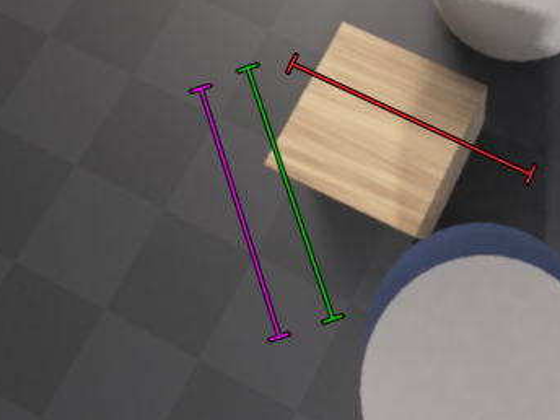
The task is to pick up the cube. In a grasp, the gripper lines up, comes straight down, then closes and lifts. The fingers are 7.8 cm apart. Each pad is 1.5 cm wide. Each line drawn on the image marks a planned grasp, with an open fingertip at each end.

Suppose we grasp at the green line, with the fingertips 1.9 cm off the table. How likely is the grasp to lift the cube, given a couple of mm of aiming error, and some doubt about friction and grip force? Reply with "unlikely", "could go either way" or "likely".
unlikely
